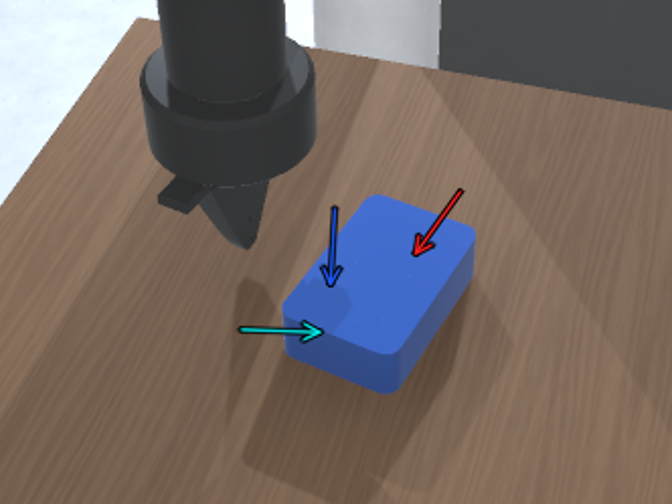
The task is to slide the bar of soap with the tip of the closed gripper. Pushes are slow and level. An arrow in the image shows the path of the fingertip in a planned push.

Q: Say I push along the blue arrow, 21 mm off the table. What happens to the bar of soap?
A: It slides, and turns counterclockwise by about 10° (seen from above).
